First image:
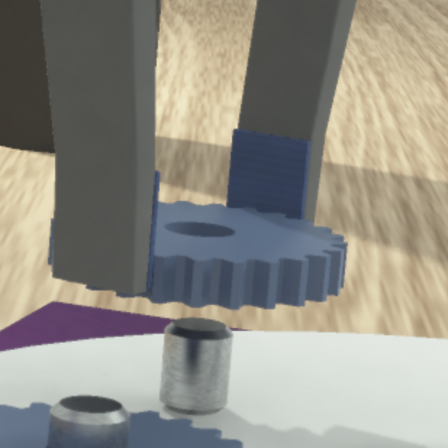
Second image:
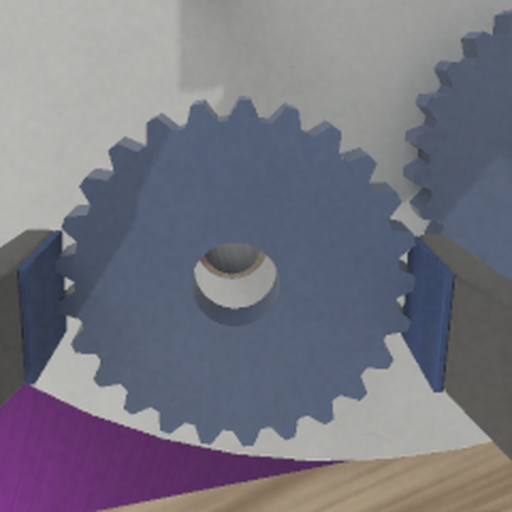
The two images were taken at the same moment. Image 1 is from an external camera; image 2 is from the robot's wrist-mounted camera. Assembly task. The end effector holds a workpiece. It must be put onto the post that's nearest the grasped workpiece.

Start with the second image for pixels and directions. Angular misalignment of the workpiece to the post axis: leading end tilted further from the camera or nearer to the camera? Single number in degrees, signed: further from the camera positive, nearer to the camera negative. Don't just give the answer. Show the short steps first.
If it were straight, the workpiece would be seen about 17° from end-on
It's seen about 17° from end-on
Its tail end leans 17 - 17 = 0°
Final answer: 0
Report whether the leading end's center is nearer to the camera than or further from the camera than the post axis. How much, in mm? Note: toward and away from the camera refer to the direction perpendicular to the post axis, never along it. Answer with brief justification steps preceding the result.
The second image: leading end at (235, 269), post at (231, 246)
The first image: leading end at (196, 273), post at (199, 324)
Let g be the gap along the axis, d the offset away from the second image's camera, and s the offset to the right in the second image
s ≈ 0.7 mm
In the second image it looks 3.9 mm out along the axis: 0.26 g + 0.97 d - 0.01 s = 3.9
In the first image it looks 9.9 mm out along the axis: 0.97 g + 0.12 d - 0.21 s = 9.9
Solving: g = 10.2 mm, d = 1.3 mm
Final answer: Further, 1.3 mm
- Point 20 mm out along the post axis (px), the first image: (208, 225)
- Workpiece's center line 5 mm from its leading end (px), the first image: (198, 248)
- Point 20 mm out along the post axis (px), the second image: (230, 278)
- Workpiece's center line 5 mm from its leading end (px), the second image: (235, 277)
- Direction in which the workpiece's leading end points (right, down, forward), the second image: [0.02, -0.28, 0.96]
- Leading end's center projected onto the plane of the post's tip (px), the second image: (235, 253)
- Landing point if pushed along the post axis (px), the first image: (191, 323)
